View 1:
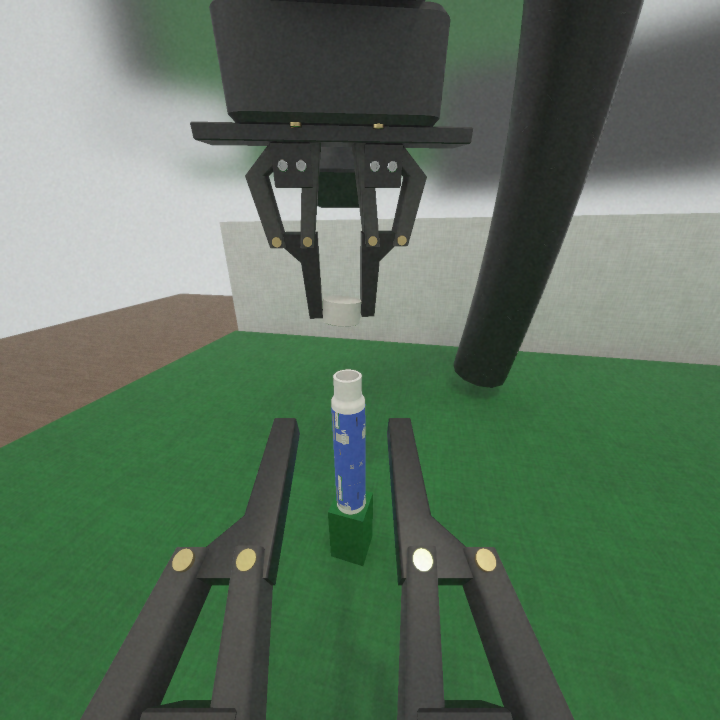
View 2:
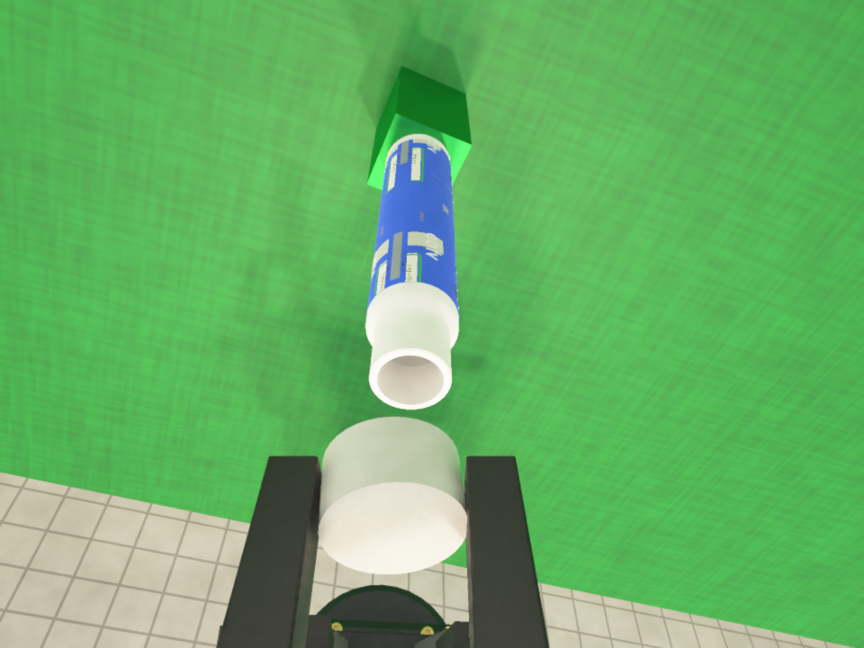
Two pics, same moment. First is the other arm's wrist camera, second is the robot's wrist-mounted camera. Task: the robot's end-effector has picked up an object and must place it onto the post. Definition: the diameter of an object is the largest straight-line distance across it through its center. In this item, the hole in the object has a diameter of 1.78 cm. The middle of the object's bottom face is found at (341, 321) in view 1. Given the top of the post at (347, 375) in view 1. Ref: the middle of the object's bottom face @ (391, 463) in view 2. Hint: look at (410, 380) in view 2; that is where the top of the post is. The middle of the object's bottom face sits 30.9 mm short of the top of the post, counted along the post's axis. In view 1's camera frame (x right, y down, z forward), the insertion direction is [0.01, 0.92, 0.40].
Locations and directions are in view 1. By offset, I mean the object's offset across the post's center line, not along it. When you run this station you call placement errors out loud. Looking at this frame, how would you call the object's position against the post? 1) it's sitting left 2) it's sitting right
1
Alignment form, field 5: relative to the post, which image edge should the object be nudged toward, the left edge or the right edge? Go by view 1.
Right edge
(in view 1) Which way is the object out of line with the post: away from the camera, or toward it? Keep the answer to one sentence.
It is out of line away from the camera.
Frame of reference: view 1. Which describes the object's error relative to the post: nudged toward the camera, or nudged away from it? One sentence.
It's nudged away from the camera.
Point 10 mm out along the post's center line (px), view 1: (347, 360)
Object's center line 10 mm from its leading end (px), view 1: (342, 304)
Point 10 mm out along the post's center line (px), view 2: (409, 415)
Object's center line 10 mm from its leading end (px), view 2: (393, 514)
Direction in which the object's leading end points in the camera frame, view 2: [-0.08, -0.61, 0.79]
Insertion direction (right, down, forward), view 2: [0.00, -0.61, 0.79]
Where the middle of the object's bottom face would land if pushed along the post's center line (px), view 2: (398, 343)
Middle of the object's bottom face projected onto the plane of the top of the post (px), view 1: (342, 368)
